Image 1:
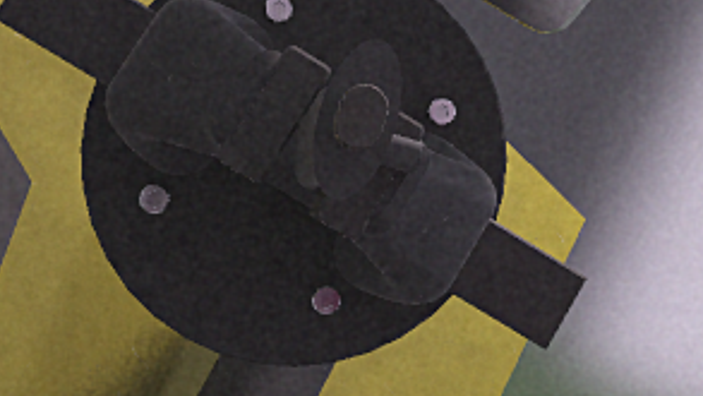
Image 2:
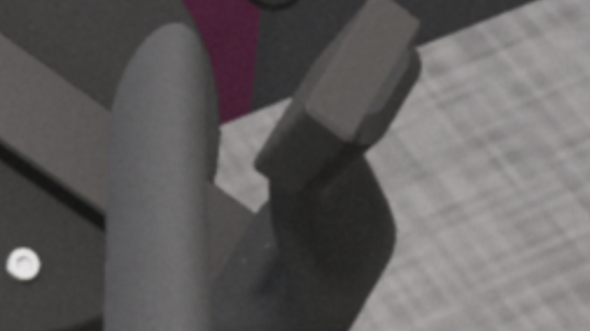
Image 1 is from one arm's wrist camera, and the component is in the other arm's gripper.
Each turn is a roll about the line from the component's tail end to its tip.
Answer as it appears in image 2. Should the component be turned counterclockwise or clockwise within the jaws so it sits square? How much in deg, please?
15 degrees counterclockwise
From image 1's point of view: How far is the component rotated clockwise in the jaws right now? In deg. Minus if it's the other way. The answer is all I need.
-15
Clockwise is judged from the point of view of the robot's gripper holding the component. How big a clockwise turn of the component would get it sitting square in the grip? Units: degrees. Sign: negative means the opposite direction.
-15
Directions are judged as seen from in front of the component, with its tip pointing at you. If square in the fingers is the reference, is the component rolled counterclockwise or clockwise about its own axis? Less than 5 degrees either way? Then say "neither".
Counterclockwise
